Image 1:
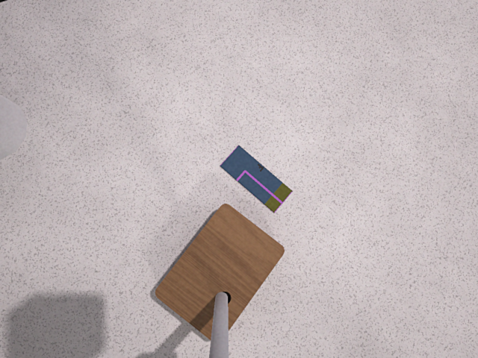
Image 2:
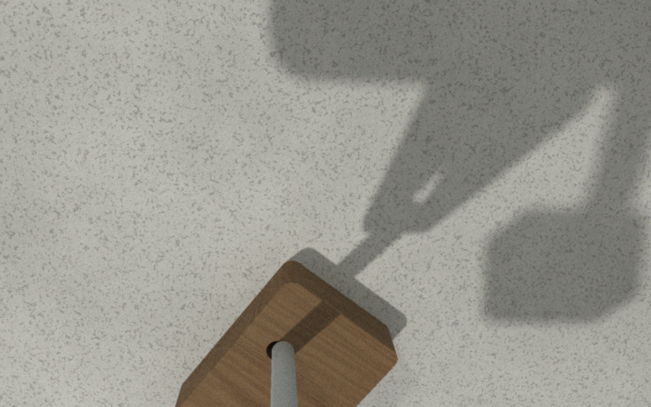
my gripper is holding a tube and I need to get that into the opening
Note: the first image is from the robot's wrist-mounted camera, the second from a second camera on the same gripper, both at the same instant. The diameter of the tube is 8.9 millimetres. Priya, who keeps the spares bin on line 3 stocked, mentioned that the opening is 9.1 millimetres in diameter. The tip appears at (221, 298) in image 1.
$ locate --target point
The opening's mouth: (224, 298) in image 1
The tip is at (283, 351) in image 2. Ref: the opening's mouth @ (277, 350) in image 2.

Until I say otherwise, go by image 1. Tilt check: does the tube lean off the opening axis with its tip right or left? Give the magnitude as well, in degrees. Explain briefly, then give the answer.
Tip at (221, 298)
50 mm back along its center line: (220, 327)
If it were straight, that would be at (222, 317)
The difference has a component of 2.0 px left
At about 1.81 px/mm, that's 2.0 / 1.81 = 1.1 mm
Its tail end leans asin(1.1 / 50) = 1° that way, so its tip points right
Answer: Right, 1 degree

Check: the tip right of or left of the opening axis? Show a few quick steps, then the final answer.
Tip at (221, 298), opening at (224, 298)
Gap along the axis ≈ 0.6 mm
Pushed straight in, it lands at (221, 298)
Its miss has a component of 3.2 px left
Scale that way ≈ 1.41 px/mm
Offset = 3.2 / 1.41 = 2.3 mm
Answer: Left

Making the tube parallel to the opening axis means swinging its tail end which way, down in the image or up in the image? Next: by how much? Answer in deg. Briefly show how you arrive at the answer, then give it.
Tip at (221, 298)
50 mm back along its center line: (220, 327)
If it were straight, that would be at (222, 317)
The difference has a component of 10.1 px down in the image
At about 1.92 px/mm, that's 10.1 / 1.92 = 5.3 mm
Its tail end leans asin(5.3 / 50) = 6° that way, so its tip points up in the image
Answer: Up, 6 degrees
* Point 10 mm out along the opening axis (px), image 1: (225, 301)
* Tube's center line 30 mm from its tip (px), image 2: (283, 391)
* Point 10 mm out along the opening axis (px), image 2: (276, 365)
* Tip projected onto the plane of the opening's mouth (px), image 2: (283, 350)
